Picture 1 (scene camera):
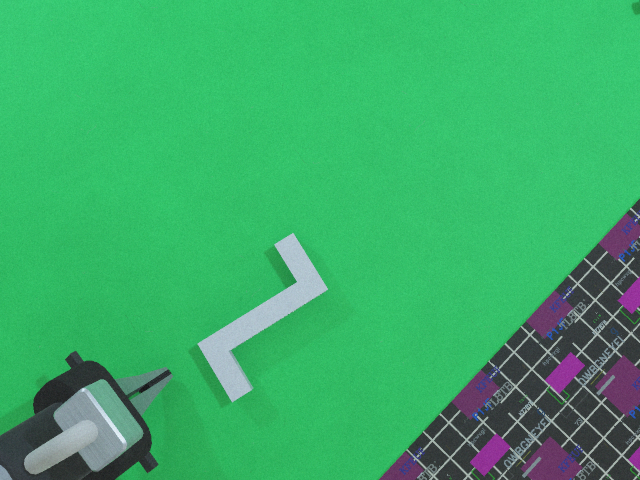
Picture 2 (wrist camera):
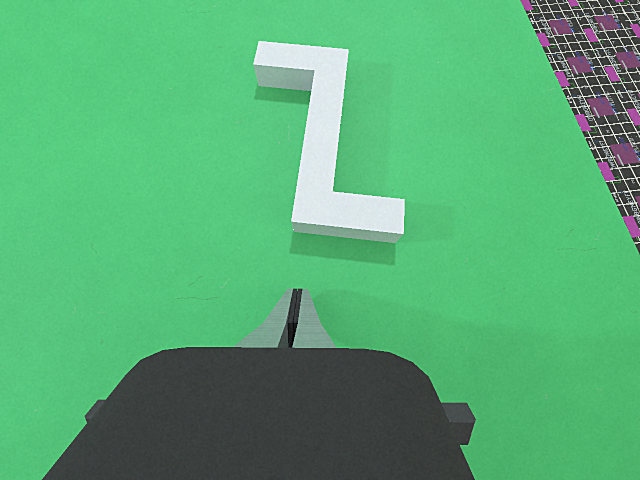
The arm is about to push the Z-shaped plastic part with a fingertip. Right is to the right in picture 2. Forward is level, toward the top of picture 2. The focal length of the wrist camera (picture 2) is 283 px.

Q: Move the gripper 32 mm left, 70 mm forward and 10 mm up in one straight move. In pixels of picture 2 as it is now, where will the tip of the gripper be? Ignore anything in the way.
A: [239, 163]

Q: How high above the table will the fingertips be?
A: 15 mm

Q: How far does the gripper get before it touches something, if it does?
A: All the way

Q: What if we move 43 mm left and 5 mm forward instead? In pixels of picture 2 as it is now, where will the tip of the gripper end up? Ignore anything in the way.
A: [211, 290]

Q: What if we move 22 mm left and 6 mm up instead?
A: [250, 299]

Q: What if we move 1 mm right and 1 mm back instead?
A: [300, 302]
